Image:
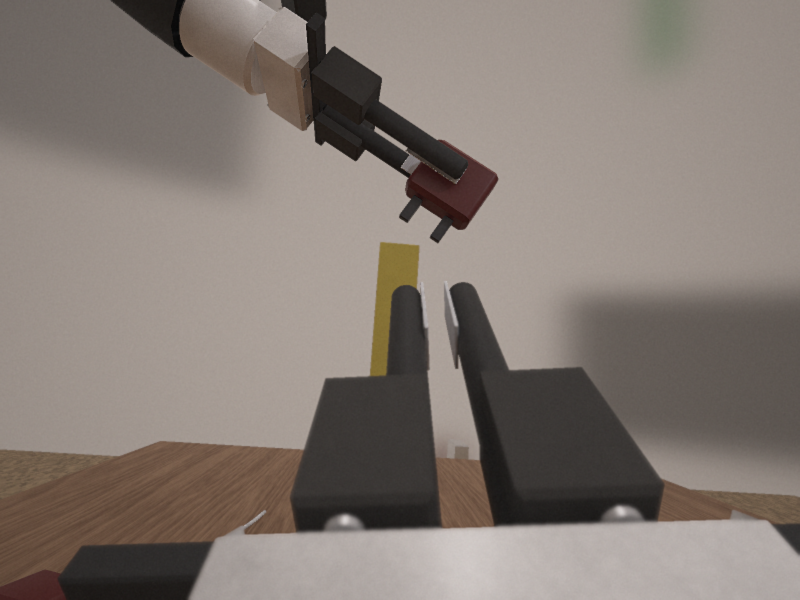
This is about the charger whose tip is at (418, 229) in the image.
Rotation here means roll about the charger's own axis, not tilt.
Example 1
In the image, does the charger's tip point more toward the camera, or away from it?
Toward
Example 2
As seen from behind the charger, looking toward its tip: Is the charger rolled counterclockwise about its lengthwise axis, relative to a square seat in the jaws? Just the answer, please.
No
